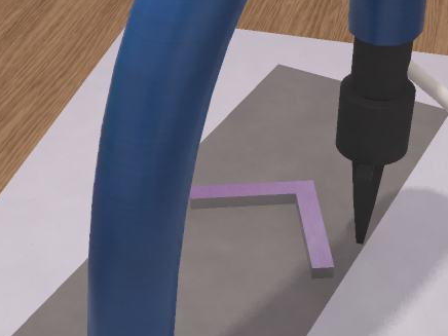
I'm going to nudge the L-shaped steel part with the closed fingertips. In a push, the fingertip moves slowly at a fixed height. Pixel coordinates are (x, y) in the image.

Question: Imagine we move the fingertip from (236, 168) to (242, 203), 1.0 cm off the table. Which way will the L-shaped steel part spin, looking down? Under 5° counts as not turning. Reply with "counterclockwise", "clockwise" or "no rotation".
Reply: counterclockwise
